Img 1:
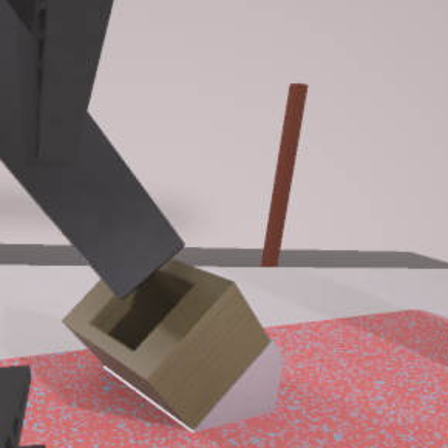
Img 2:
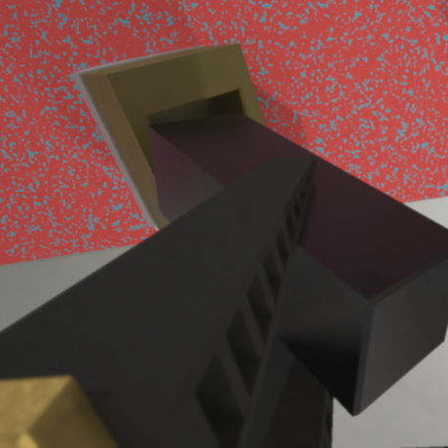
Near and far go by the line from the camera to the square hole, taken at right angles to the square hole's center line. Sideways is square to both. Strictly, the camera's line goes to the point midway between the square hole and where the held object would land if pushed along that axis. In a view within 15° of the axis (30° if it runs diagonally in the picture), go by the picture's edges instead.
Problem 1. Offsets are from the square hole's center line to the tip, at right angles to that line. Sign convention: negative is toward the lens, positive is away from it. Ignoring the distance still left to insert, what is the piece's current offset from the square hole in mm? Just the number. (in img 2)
-10.3
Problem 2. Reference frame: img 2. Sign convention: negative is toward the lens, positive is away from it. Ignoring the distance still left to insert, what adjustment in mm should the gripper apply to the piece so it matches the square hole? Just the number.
10.3
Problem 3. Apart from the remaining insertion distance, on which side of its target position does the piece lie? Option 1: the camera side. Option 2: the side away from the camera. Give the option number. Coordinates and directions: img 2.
1
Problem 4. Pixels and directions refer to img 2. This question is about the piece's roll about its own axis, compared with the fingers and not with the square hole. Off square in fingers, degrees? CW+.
+9°
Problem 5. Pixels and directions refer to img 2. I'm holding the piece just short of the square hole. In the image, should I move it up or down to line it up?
up
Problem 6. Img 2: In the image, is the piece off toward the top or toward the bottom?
Bottom
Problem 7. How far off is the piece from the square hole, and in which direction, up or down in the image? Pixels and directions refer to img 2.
8.1 mm down
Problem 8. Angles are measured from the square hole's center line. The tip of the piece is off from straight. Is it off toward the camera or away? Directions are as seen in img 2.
toward
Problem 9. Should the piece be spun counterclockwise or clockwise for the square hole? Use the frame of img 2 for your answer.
Counterclockwise
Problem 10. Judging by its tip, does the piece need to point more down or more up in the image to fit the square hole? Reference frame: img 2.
down
